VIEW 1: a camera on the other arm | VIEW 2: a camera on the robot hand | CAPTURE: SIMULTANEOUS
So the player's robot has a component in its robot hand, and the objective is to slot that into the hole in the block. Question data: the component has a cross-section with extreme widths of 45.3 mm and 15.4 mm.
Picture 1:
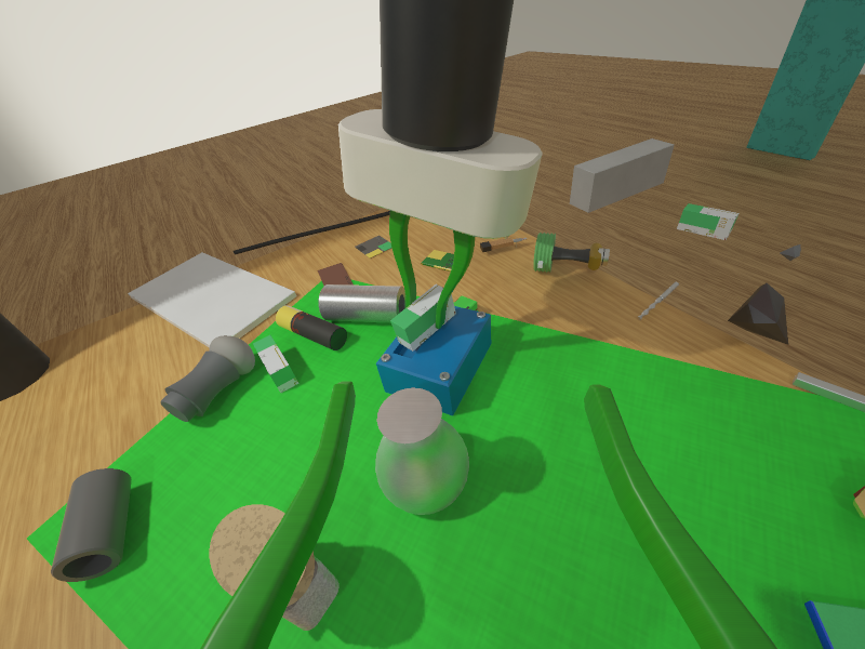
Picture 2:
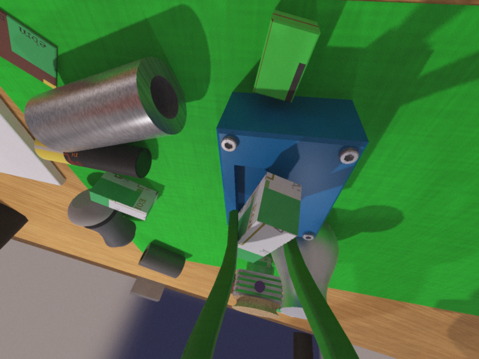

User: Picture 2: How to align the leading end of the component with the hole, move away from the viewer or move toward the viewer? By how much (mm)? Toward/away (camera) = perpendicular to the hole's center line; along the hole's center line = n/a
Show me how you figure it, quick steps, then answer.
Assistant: Picture 2: leading end at [263, 202], hole at [250, 197]
Picture 1: leading end at [428, 328], hole at [417, 334]
Let g be the gap along the axis, d the offset away from picture 2's camera, and s the offset to the right in picture 2
s ≈ 7.3 mm
In picture 2 it looks 1.2 mm out along the axis: 0.8 g + 0.6 d - 0.03 s = 1.2
In picture 1 it looks 3.3 mm out along the axis: 0.73 g - 0.53 d - 0.42 s = 3.3
Solving: g = 5.3 mm, d = -4.7 mm
Final answer: Away, 4.7 mm

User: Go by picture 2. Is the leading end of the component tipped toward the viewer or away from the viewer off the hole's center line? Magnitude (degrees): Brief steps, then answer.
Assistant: If it were straight, the component would be seen about 54° from end-on
It's seen about 58° from end-on
Its rear end leans 58 - 54 = 4° away from the viewer, so its leading end points toward the viewer
Final answer: Toward, 4°

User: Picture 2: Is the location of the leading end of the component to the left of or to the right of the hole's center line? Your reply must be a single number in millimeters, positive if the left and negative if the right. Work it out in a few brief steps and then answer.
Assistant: Leading end at [263, 202], hole at [250, 197]
Gap along the axis ≈ 5.3 mm
Pushed straight in, it lands at [264, 194]
Its miss has a component of 14.0 px to the right
Scale that way ≈ 1.92 px/mm
Offset = 14.0 / 1.92 = 7.3 mm
Final answer: -7.3

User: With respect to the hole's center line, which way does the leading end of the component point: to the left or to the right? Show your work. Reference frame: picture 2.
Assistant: Leading end at [263, 202]
20 mm back along its center line: [256, 240]
If it were straight, that would be at [259, 239]
The difference has a component of 3.0 px to the left
At about 2.32 px/mm, that's 3.0 / 2.32 = 1.3 mm
Its rear end leans asin(1.3 / 20) = 4° that way, so its leading end points to the right
Final answer: Right

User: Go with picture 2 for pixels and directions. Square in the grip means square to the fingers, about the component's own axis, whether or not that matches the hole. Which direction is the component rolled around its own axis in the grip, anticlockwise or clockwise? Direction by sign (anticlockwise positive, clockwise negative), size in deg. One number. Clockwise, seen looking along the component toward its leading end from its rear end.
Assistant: -17

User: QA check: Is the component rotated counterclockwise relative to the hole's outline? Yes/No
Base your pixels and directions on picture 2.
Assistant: No

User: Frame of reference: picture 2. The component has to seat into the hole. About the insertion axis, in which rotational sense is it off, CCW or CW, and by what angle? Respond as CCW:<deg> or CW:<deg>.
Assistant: CW:19
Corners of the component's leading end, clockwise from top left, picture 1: [399, 342], [441, 306], [456, 313], [412, 351]
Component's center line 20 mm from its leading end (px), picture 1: [421, 308]
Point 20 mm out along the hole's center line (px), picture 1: [413, 314]
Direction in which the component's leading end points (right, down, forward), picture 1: [0.21, 0.70, 0.68]
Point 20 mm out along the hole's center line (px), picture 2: [244, 231]
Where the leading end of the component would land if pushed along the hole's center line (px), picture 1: [428, 333]
